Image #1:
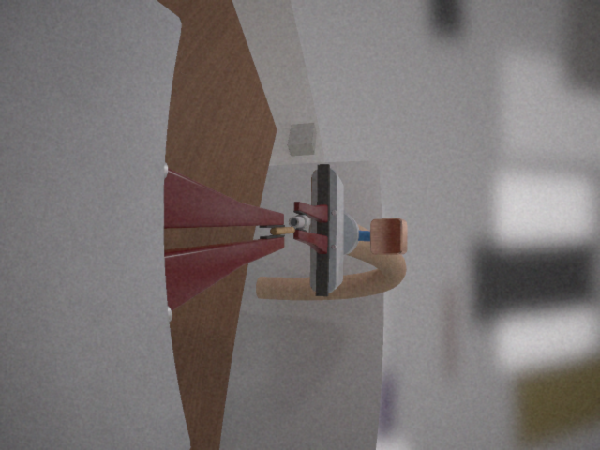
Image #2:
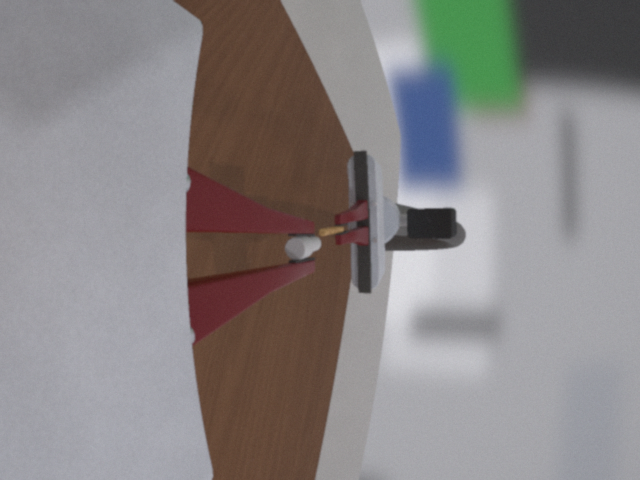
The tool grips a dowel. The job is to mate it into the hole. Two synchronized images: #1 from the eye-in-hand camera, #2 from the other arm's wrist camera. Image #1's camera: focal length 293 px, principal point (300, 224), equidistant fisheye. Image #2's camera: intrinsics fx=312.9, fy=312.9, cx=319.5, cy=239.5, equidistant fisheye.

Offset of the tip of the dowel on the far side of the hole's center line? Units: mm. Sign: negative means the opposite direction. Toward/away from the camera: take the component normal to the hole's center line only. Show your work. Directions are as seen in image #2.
Image #2: tip at (321, 232), hole at (314, 243)
Image #1: tip at (291, 230), hole at (293, 222)
Let g be the gap along the axis, d the offset away from image #2's camera, and s the offset downward in image #2
s ≈ -4.7 mm
In image #2 it looks 5.5 mm out along the axis: 0.39 g - 0.92 d - 0.03 s = 5.5
In image #1 it looks 1.3 mm out along the axis: 0.28 g + 0.93 d - 0.21 s = 1.3
Solving: g = 8.5 mm, d = -2.2 mm
Answer: -2.2
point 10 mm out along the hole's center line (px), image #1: (289, 222)
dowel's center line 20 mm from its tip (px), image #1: (282, 230)
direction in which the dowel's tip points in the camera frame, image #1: [0.25, 0.00, 0.97]
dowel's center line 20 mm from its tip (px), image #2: (333, 230)
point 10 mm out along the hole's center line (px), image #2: (321, 241)
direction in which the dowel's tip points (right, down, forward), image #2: [-0.37, 0.09, -0.92]
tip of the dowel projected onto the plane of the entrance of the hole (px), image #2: (316, 233)
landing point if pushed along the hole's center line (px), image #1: (295, 229)

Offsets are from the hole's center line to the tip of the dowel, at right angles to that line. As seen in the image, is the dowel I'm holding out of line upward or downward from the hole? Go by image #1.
downward

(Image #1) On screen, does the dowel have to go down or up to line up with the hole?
Up
